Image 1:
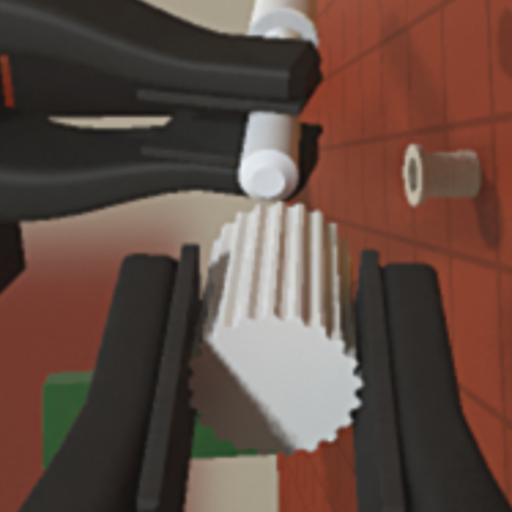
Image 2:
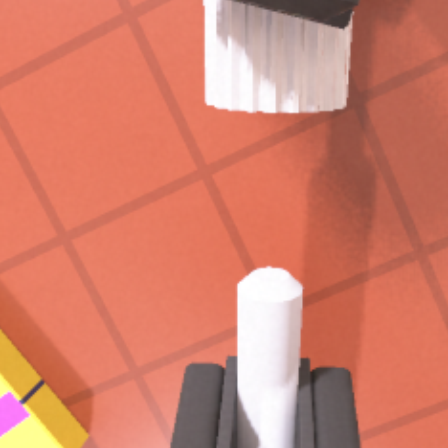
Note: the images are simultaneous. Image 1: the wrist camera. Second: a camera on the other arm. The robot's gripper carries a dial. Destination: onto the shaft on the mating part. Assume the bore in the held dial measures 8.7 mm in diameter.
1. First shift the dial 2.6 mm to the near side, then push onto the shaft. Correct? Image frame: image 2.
Yes. It's already straight, so go ahead.

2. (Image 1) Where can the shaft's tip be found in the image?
(267, 182)

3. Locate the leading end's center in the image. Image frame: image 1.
(281, 263)

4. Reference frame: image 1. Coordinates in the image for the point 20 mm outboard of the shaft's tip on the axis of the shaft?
(259, 258)

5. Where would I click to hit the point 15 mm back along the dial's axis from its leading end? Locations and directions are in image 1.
(276, 344)

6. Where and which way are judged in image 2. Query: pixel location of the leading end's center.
(276, 103)

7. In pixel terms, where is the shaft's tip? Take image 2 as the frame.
(270, 274)

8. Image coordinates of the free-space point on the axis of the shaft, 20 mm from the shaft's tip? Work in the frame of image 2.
(275, 114)

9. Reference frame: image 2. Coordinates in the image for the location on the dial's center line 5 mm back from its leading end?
(277, 59)

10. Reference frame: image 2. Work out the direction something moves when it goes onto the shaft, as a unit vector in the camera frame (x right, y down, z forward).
[-0.02, 0.93, 0.36]

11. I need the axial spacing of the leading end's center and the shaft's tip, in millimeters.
20.9 mm

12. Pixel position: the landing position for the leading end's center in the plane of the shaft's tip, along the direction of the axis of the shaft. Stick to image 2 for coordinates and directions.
(271, 266)

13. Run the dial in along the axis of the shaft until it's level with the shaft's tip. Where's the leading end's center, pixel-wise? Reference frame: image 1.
(286, 182)
